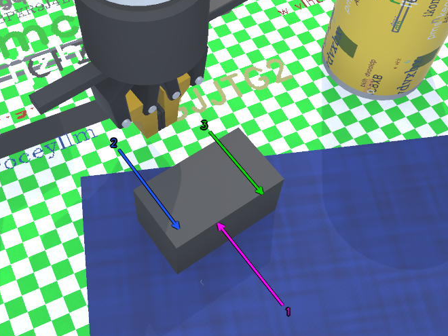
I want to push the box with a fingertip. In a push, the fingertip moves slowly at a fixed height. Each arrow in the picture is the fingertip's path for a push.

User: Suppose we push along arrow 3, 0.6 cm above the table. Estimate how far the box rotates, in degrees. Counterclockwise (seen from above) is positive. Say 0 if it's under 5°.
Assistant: -44
